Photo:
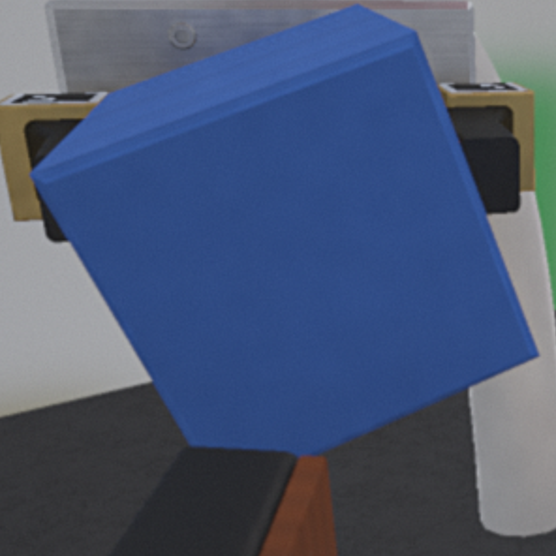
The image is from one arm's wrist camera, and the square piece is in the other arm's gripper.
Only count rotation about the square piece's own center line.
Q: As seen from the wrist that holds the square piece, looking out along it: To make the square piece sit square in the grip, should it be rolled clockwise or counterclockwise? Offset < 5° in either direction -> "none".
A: counterclockwise

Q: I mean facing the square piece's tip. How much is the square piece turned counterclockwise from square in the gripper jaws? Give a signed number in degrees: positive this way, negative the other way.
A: 19

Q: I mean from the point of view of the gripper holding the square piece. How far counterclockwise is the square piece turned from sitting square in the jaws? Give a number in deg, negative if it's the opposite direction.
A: -19

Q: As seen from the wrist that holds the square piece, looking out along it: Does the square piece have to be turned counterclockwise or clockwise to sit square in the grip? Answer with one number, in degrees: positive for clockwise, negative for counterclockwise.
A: -19
